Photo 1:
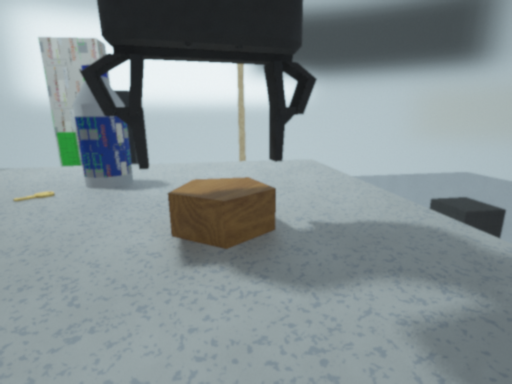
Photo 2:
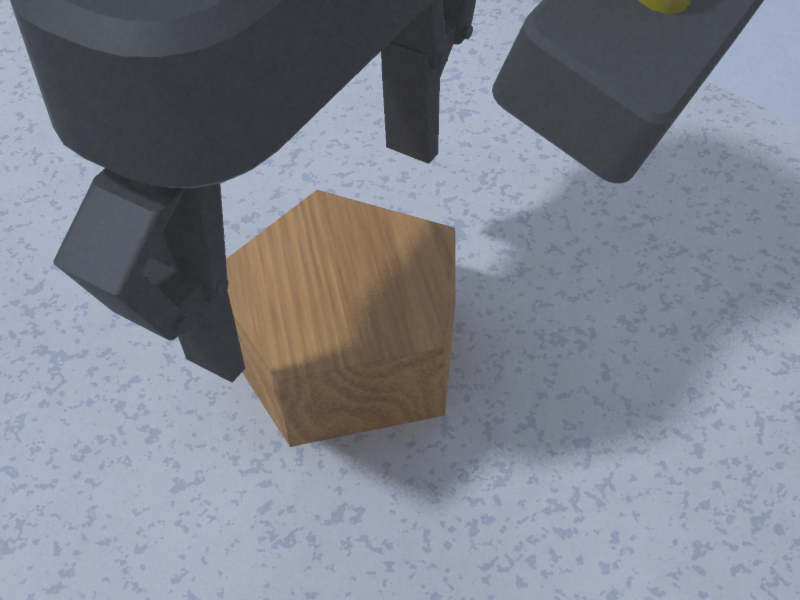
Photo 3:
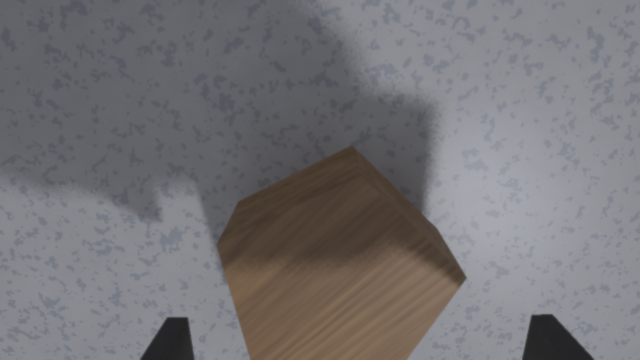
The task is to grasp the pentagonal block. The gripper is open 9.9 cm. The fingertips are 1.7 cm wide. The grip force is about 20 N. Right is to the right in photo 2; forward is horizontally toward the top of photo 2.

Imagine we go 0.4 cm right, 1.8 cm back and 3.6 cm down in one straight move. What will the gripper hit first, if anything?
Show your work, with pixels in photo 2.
Path of the gripper's tip: (321, 248) to (342, 367)
Height above the table: 5.4 cm to 1.8 cm
After 2.2 cm, a finger hits the pentagonal block at (412, 216).
Answer: The pentagonal block
